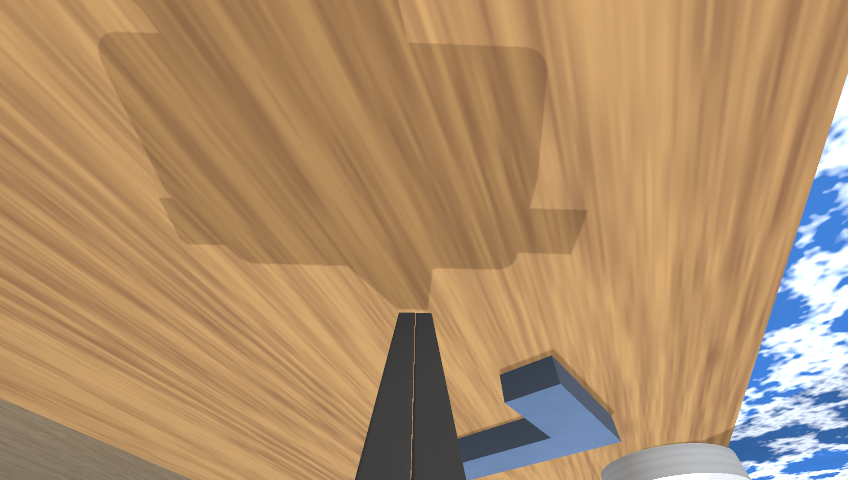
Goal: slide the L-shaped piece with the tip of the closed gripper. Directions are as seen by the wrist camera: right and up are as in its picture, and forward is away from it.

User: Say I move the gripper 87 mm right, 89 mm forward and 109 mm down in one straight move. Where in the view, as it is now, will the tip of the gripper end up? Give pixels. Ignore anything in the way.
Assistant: (554, 459)

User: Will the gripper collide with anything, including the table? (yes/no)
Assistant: yes

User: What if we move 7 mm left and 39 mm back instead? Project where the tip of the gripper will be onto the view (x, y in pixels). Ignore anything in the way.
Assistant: (385, 353)
